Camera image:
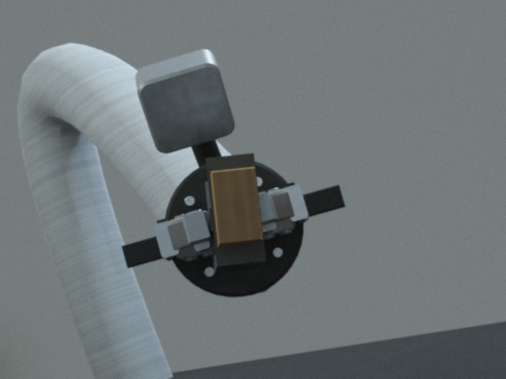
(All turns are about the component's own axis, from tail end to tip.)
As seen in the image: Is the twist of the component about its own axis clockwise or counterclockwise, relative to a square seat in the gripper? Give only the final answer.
Clockwise
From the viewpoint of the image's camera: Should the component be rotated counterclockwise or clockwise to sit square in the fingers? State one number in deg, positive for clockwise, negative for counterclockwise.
-9.5
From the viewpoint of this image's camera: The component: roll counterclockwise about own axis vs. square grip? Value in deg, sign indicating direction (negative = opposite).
-9.5
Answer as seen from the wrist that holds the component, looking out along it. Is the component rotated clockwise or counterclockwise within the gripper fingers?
Counterclockwise
